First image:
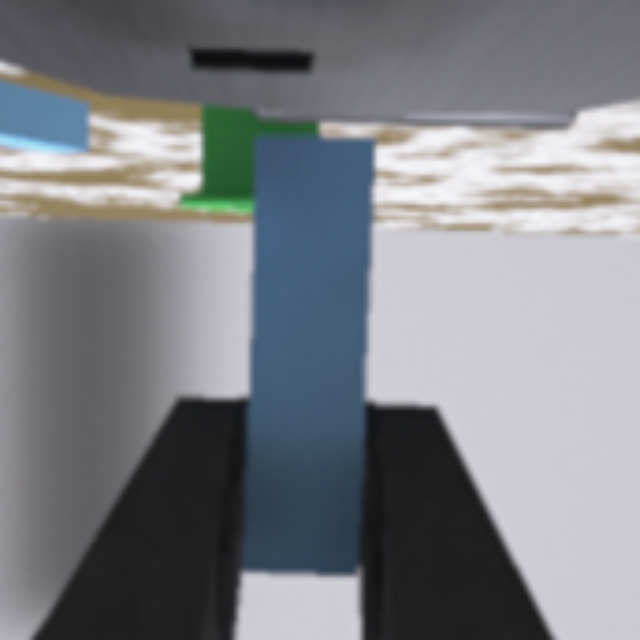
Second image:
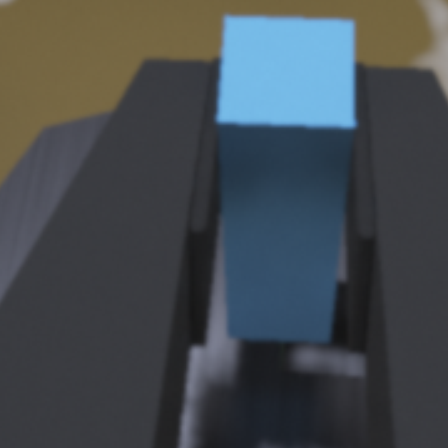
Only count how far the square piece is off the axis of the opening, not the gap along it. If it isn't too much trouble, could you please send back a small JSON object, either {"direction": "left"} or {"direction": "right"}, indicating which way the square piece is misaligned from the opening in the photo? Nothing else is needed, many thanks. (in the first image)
{"direction": "right"}

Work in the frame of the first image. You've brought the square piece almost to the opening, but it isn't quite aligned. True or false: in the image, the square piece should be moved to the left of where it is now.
True
